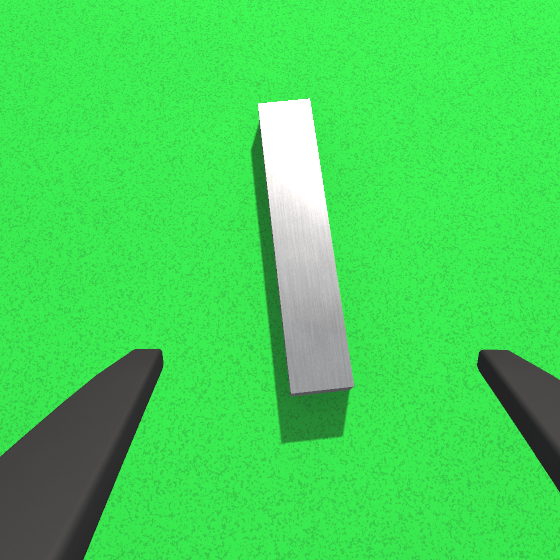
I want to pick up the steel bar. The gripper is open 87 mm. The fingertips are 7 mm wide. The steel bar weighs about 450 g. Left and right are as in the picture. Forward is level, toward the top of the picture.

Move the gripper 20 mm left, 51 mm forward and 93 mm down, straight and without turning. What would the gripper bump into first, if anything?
The table
